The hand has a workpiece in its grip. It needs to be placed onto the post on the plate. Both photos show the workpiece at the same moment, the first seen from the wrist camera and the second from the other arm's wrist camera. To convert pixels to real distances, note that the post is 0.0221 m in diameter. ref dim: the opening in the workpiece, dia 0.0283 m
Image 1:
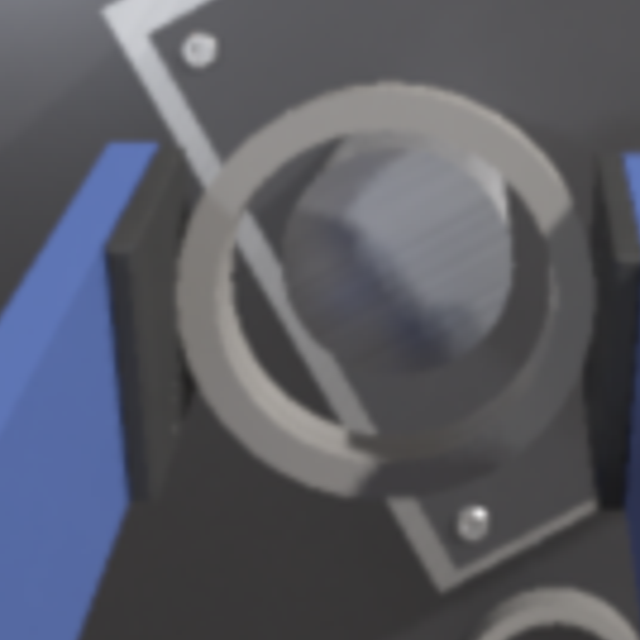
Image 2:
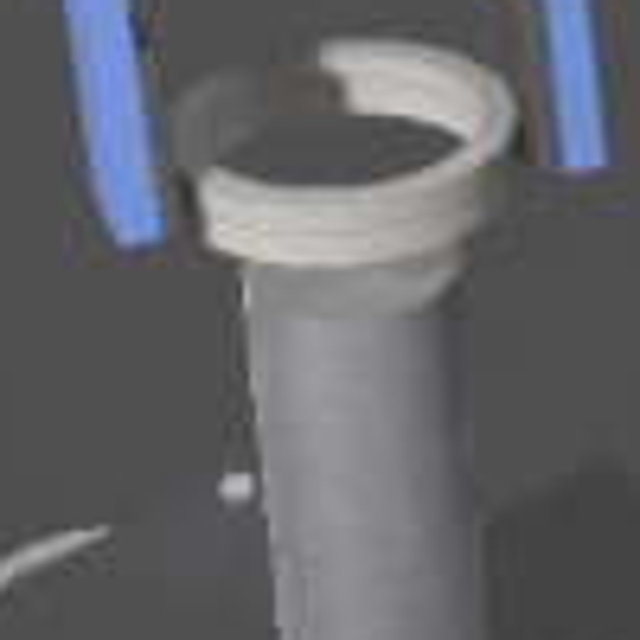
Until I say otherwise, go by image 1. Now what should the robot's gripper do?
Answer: It's lined up and straight, so push it straight on.
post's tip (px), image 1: [396, 262]
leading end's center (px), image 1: [391, 280]
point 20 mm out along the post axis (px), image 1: [382, 317]
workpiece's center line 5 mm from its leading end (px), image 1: [387, 293]
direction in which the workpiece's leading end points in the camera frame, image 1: [-0.01, -0.11, 0.99]
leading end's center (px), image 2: [343, 179]
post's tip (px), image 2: [350, 264]
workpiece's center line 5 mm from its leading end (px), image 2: [339, 134]
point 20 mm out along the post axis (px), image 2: [334, 87]
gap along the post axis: 10.1 mm
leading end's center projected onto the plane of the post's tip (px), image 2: [351, 267]
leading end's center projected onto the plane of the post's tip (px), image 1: [397, 255]
